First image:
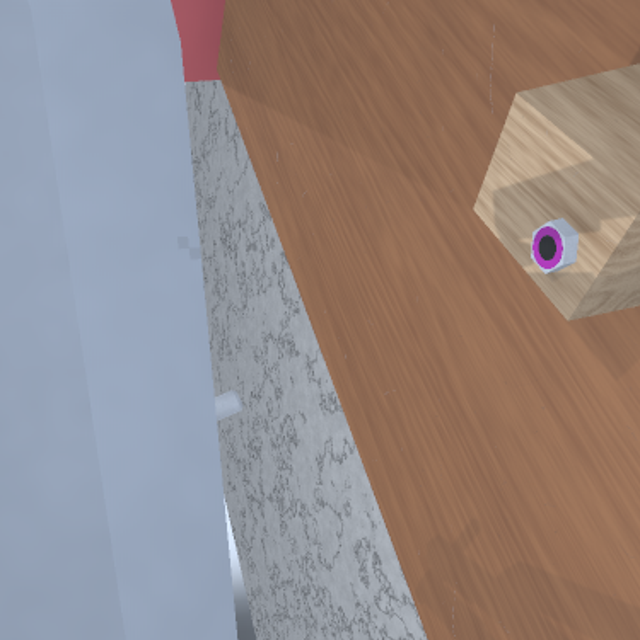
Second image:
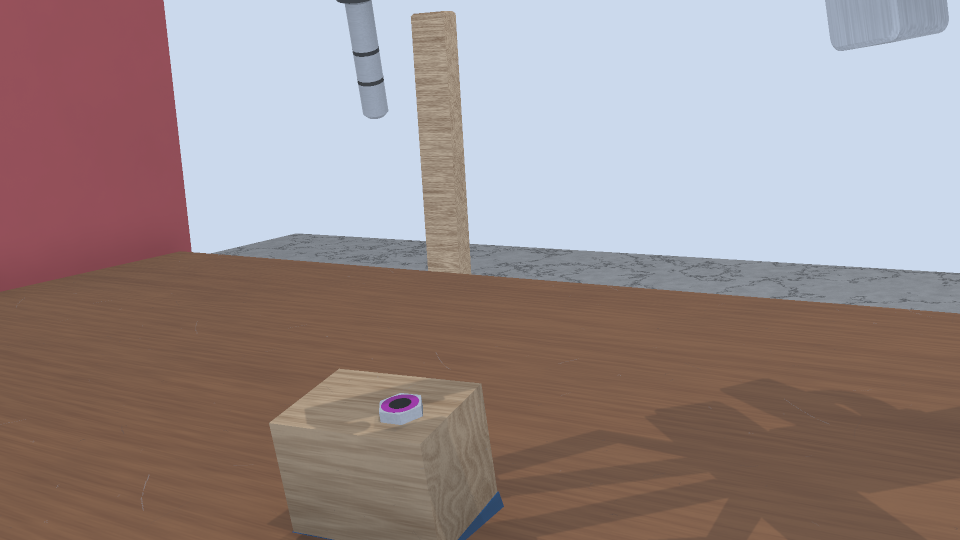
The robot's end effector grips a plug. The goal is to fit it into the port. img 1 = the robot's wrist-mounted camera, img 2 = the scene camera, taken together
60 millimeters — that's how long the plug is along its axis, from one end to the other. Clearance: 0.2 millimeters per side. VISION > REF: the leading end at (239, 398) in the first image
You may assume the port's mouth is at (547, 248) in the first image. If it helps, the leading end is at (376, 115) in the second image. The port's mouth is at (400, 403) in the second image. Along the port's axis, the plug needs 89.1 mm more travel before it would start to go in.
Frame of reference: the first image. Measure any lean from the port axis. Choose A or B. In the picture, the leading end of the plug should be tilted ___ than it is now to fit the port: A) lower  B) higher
A
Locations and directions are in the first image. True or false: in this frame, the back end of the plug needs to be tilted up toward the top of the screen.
True
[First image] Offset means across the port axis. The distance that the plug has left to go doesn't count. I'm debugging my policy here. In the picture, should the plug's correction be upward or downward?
Upward
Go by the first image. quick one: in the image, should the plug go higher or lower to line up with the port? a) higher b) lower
a
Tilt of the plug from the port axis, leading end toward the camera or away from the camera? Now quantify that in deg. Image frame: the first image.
Toward, 3°
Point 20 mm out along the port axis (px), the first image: (472, 264)
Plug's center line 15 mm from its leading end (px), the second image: (367, 57)
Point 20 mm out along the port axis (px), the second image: (389, 341)
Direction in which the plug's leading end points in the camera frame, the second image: [0.09, 0.84, 0.53]
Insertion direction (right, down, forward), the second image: [0.13, 0.93, 0.33]
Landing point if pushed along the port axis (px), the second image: (430, 433)
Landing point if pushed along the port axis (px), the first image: (563, 330)
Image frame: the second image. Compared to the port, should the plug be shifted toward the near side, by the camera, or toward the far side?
Toward the far side, 21.8 mm.
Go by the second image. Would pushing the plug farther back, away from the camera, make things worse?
No
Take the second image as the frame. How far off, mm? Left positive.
-7.0 mm
